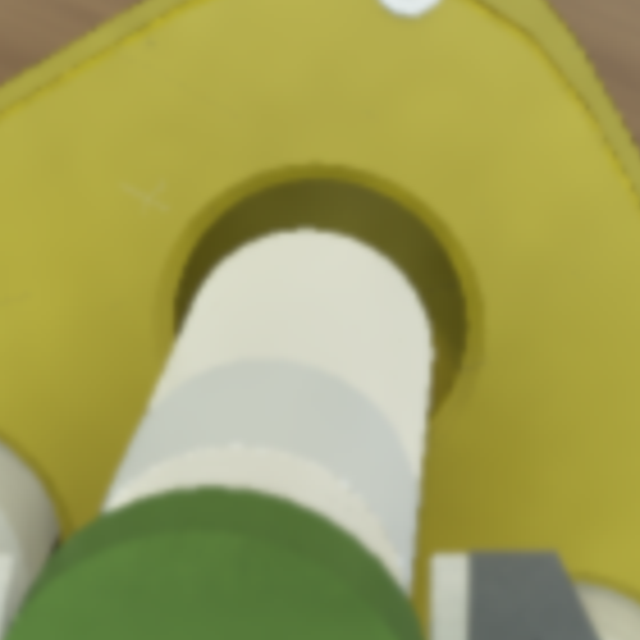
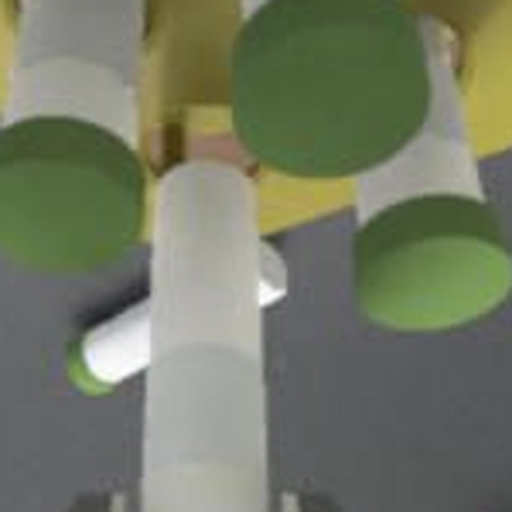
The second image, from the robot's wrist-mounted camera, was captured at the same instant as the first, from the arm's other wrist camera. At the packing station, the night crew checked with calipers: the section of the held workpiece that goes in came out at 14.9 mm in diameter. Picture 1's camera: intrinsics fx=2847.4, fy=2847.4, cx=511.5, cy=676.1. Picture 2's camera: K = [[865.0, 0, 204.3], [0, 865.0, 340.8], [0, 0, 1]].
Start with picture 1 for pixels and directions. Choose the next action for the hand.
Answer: It's lined up and straight, so push it straight in.
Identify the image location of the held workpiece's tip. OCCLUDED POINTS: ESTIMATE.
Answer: (309, 348)
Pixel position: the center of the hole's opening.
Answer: (319, 329)
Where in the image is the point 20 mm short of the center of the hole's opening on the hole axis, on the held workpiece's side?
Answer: (297, 412)
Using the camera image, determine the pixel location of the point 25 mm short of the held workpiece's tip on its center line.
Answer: (279, 464)
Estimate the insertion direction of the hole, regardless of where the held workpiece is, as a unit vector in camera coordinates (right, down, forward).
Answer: [0.00, -0.35, 0.94]
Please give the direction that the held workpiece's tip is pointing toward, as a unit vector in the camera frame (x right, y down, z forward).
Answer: [0.00, -0.35, 0.94]
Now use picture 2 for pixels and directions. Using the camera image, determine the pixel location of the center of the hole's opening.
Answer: (204, 157)
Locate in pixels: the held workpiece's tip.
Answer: (205, 192)
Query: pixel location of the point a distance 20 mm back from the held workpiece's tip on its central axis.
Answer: (205, 300)
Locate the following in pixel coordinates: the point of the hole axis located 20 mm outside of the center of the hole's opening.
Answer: (204, 260)
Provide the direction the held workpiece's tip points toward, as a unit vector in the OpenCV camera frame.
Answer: [0.00, -0.84, 0.55]
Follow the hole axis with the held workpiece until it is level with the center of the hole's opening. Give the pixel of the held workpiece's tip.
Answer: (205, 159)
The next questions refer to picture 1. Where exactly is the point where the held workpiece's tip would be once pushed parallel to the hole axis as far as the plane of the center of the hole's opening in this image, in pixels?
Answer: (316, 323)
